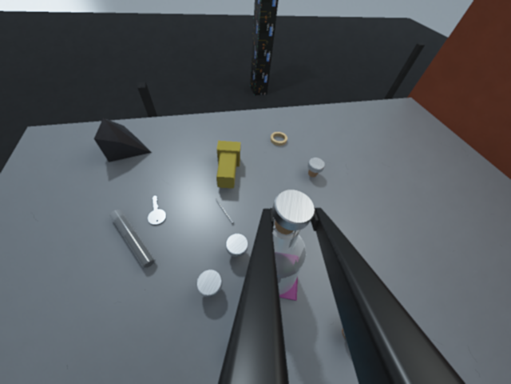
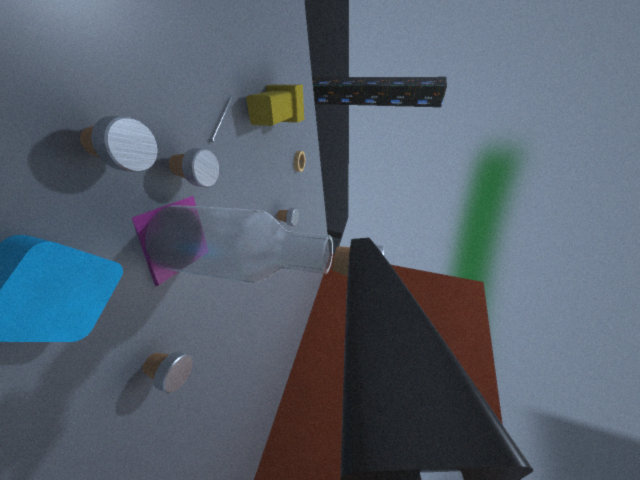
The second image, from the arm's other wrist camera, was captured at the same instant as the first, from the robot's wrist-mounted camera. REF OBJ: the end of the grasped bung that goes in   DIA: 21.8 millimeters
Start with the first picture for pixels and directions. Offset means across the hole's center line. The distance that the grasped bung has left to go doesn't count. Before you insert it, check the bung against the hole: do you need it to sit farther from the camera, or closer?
Farther
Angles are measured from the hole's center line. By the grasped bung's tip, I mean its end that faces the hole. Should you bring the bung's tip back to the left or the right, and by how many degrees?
The right, 9°
